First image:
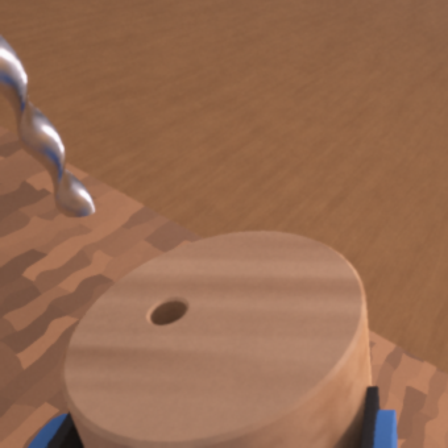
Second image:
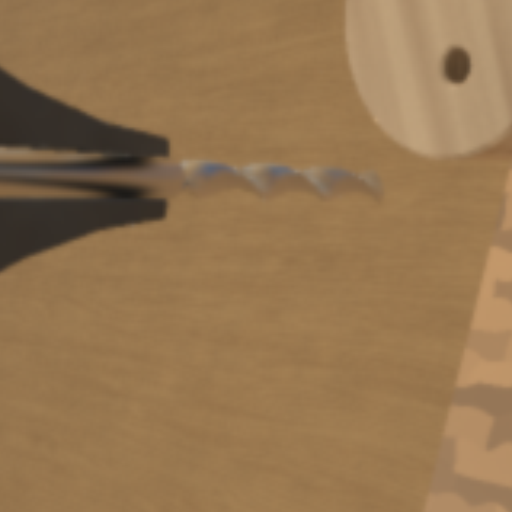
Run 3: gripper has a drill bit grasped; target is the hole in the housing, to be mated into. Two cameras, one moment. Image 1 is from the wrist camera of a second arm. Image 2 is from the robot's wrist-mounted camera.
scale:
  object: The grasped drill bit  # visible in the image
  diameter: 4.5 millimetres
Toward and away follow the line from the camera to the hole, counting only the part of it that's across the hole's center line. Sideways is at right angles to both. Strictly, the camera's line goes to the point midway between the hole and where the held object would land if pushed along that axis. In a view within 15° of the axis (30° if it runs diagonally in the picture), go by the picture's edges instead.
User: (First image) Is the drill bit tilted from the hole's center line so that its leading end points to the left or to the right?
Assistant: Right

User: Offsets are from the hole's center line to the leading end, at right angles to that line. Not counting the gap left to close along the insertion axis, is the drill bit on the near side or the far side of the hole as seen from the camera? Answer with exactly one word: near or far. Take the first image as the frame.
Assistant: far

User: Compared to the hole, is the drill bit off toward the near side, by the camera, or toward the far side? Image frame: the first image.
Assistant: Toward the far side, 14.4 mm.

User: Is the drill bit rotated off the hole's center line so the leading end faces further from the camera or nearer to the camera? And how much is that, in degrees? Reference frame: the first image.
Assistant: 8° further

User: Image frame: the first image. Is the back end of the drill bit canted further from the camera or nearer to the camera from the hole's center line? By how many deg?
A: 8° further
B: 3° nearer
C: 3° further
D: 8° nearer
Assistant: D

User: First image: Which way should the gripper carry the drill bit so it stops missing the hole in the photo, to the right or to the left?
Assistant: It should carry it to the right.
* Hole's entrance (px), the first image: (168, 310)
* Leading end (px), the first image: (79, 212)
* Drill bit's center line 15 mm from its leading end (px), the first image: (34, 130)
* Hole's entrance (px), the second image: (455, 66)
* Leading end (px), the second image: (375, 186)
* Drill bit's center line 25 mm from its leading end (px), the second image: (245, 181)
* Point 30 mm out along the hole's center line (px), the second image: (276, 56)
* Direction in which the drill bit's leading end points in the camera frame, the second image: [0.72, 0.04, 0.69]
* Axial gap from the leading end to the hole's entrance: 11.4 mm
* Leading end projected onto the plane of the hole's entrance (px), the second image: (439, 185)
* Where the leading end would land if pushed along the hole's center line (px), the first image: (99, 274)

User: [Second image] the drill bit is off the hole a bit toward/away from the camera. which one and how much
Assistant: away, 2.4 mm
